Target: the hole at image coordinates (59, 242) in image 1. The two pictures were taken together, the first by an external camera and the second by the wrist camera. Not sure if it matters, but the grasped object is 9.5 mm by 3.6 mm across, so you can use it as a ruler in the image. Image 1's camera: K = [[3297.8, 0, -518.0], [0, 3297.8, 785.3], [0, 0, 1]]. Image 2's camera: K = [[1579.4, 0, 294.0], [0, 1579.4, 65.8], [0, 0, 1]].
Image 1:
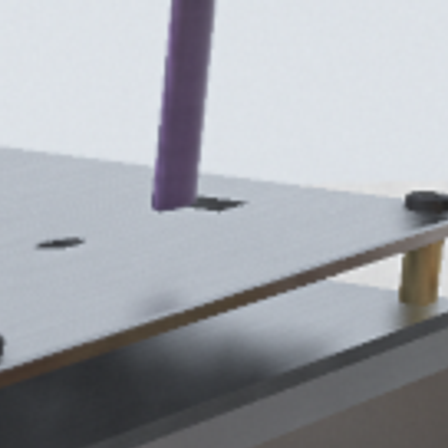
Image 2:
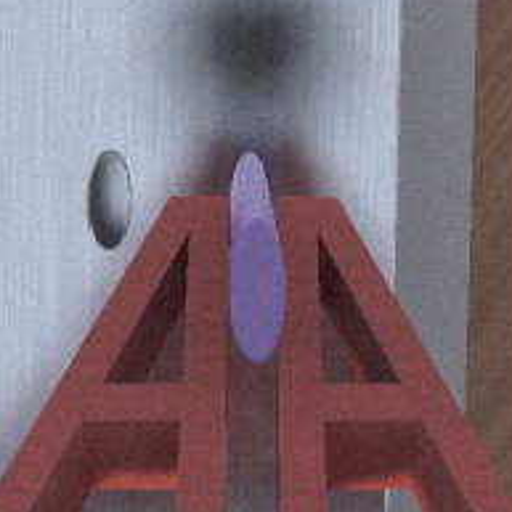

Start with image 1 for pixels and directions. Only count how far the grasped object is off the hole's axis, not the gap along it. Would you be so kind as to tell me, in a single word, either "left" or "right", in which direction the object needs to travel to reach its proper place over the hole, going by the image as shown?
left
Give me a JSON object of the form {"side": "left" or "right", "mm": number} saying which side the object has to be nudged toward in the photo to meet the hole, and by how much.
{"side": "left", "mm": 13.1}
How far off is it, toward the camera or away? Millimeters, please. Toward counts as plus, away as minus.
+5.6 mm
